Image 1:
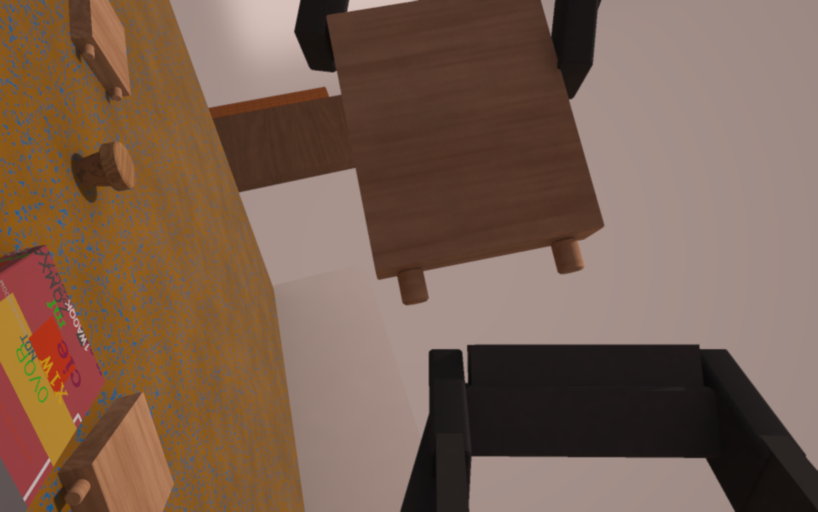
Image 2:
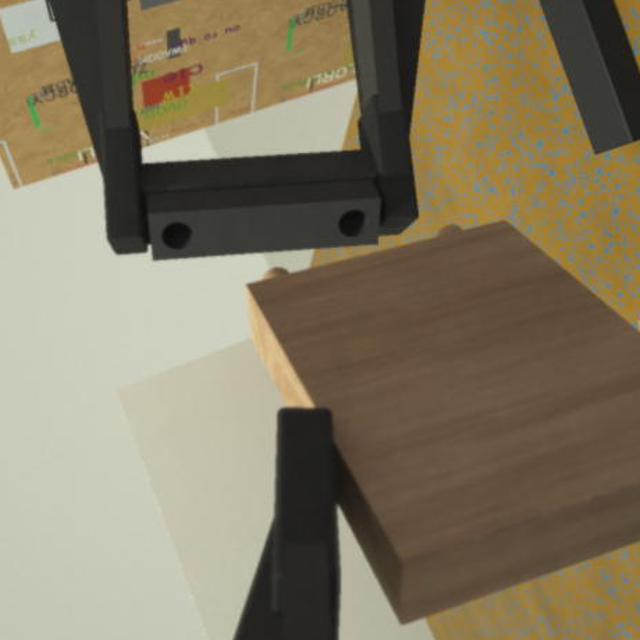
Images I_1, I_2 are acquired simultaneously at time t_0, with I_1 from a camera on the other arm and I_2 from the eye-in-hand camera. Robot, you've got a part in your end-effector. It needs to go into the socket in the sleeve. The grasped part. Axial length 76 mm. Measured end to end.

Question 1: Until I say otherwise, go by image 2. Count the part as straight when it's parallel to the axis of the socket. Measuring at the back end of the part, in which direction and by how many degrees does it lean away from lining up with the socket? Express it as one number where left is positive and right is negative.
-11°
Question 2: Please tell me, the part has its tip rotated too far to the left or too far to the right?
Too far to the left.
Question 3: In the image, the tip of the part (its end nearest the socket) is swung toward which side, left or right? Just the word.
left
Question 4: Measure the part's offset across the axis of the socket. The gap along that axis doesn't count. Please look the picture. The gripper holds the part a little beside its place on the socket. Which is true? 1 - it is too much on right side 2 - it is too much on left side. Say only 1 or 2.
1
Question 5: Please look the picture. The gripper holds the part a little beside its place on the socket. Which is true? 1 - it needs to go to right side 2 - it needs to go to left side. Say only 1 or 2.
2
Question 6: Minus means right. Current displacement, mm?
-18 mm
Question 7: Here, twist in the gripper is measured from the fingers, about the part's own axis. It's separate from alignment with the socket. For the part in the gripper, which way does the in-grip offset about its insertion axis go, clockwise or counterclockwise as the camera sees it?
counterclockwise
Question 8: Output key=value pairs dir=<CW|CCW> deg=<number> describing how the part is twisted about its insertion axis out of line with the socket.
dir=CCW deg=4
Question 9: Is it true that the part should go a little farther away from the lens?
No
